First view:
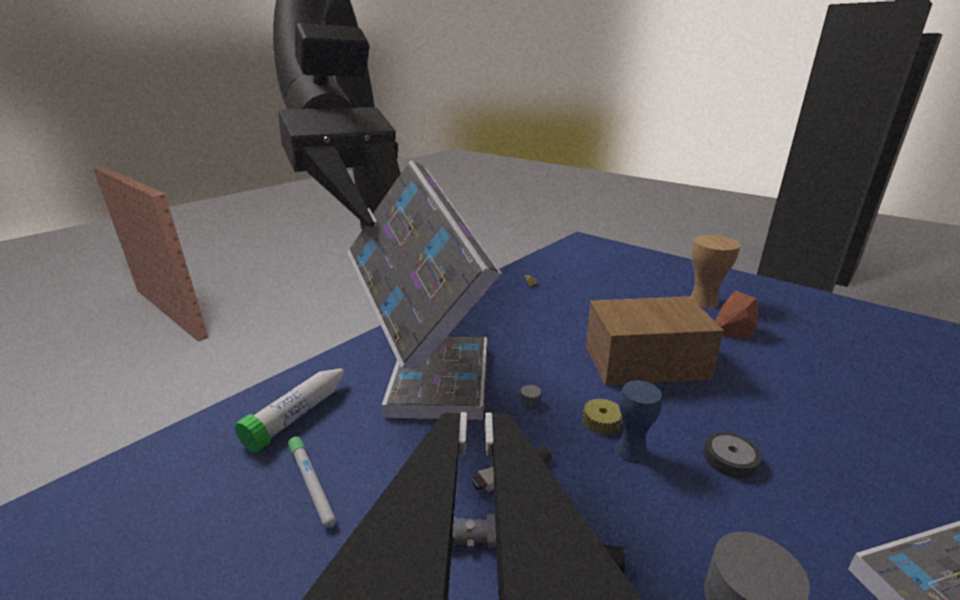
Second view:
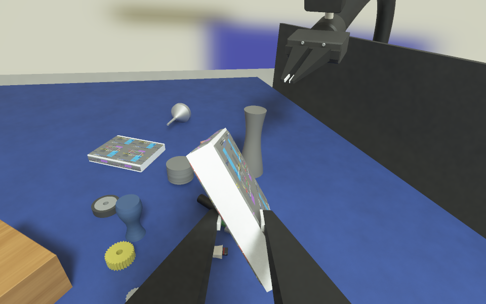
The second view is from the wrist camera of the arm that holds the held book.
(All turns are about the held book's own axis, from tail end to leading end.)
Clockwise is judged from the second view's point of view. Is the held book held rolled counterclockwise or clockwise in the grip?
counterclockwise
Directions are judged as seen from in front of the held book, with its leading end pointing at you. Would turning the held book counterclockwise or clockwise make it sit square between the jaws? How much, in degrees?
30° counterclockwise
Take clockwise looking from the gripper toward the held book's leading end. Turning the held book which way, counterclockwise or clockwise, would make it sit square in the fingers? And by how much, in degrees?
30° clockwise
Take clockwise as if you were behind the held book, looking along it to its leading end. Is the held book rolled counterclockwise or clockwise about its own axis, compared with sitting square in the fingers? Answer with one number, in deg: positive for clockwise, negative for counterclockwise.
-30
